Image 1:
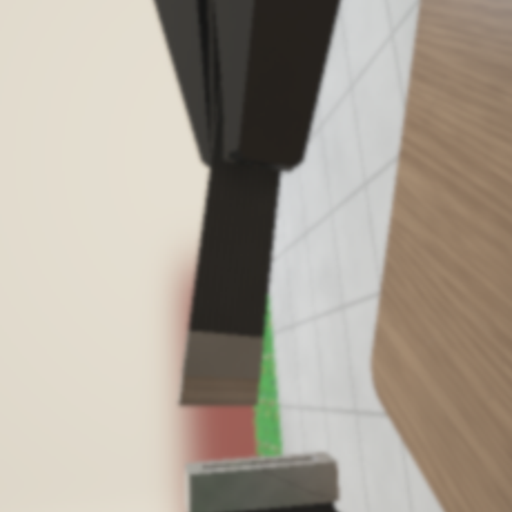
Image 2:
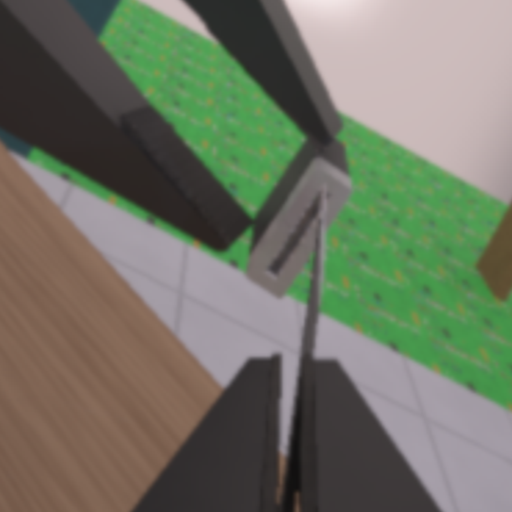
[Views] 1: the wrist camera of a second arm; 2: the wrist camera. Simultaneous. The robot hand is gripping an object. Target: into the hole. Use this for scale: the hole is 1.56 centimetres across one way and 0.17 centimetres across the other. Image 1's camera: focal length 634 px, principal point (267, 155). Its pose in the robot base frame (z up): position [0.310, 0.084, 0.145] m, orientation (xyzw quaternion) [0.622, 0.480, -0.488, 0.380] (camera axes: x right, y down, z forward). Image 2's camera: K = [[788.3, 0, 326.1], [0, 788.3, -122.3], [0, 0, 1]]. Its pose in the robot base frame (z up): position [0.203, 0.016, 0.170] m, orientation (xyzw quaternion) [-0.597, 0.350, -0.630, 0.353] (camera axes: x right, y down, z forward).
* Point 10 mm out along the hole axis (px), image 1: (257, 387)
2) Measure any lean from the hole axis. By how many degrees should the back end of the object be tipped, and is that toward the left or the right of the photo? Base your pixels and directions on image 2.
6°, toward the right.
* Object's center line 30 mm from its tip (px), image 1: (243, 202)
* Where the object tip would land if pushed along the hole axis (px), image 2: (322, 207)
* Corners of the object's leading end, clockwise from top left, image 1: (177, 405), (254, 405), (256, 406), (179, 406)
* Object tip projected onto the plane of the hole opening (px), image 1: (220, 464)
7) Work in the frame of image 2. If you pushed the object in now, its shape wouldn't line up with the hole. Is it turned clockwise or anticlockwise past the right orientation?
It's turned anticlockwise past it.
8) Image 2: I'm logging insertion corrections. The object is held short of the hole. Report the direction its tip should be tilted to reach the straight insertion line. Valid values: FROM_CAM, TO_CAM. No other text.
FROM_CAM
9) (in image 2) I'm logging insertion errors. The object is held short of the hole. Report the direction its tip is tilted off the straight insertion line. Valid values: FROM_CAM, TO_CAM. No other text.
TO_CAM
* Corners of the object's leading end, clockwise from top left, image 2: (323, 183), (326, 183), (324, 272), (320, 272)
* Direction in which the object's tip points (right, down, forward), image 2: [0.07, -0.11, 0.99]
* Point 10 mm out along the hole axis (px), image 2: (298, 263)
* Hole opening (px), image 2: (299, 233)
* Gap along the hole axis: 7.8 mm
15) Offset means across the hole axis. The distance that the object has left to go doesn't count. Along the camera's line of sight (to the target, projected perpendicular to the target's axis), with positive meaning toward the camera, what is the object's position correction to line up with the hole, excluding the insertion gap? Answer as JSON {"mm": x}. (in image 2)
{"mm": -4.1}
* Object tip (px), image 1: (219, 405)
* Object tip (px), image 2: (323, 228)
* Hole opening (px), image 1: (259, 462)
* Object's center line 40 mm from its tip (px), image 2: (296, 447)
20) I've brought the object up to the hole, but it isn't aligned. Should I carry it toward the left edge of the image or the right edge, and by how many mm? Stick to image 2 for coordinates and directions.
The left edge, 3.8 mm
